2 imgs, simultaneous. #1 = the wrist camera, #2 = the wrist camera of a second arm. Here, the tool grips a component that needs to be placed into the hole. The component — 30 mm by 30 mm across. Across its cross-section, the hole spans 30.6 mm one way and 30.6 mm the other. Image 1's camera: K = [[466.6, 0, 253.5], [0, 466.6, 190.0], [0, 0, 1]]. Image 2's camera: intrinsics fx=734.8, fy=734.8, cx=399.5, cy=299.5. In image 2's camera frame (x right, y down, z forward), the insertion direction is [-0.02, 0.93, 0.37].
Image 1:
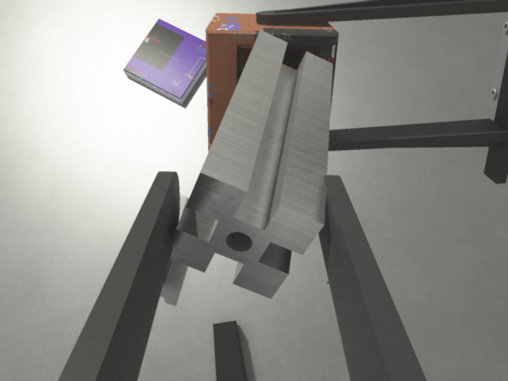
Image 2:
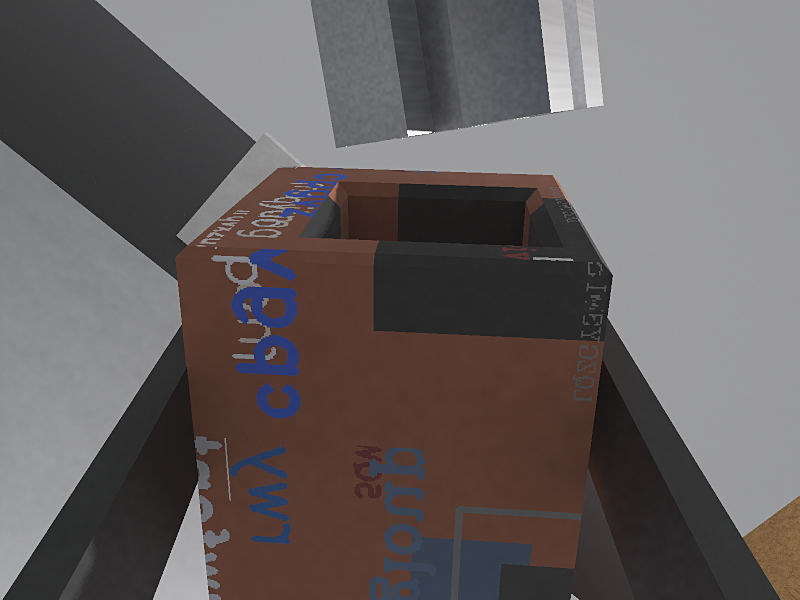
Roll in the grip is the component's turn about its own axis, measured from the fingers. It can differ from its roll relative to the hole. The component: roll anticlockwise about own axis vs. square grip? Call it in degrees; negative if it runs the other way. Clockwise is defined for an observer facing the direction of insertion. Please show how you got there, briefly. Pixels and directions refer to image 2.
Across its tip, its midline runs from (386, 140) to (580, 108)
Square in the fingers, that would run from (375, 142) to (582, 108)
So it's rolled about 21° clockwise
So: -21

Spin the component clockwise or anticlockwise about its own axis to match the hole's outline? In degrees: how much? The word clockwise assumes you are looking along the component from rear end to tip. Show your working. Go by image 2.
Across its tip, its midline runs from (386, 140) to (580, 108)
Matched to the hole, that would run from (375, 142) to (582, 108)
So it's rolled about 22° clockwise
So: Anticlockwise, 22 degrees

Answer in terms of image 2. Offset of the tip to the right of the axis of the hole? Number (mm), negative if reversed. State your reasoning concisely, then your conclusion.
Tip at (477, 125), hole at (433, 209)
Gap along the axis ≈ 12.7 mm
Pushed straight in, it lands at (472, 211)
Its miss has a component of 38.7 px to the right
Scale that way ≈ 6.62 px/mm
Offset = 38.7 / 6.62 = 5.8 mm
So: 5.8

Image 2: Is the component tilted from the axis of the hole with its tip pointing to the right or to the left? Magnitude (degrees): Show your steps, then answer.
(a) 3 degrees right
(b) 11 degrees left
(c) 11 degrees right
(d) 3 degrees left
Tip at (477, 125)
10 mm back along its center line: (467, 54)
If it were straight, that would be at (481, 52)
The difference has a component of 13.3 px to the left
At about 7.14 px/mm, that's 13.3 / 7.14 = 1.9 mm
Its rear end leans asin(1.9 / 10) = 11° that way, so its tip points to the right
So: c

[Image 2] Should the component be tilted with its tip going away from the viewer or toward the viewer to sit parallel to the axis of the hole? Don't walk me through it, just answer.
Away

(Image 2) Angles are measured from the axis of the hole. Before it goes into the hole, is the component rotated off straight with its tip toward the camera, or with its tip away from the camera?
It's rotated with its tip toward the camera.

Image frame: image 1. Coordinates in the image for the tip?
(280, 80)

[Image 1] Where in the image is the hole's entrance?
(277, 87)

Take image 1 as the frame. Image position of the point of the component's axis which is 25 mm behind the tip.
(272, 110)

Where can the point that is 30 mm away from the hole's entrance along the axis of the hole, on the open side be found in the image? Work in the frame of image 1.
(280, 108)

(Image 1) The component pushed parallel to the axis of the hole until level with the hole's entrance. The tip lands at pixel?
(279, 73)
